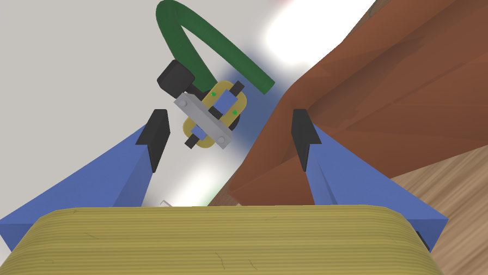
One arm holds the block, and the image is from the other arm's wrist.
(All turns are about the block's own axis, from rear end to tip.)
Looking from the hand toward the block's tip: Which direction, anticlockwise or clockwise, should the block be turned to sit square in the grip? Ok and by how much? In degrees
4 degrees clockwise
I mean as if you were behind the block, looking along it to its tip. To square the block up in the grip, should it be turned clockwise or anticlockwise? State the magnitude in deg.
4 degrees clockwise
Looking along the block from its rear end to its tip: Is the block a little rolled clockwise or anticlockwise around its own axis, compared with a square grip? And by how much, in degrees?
4 degrees anticlockwise
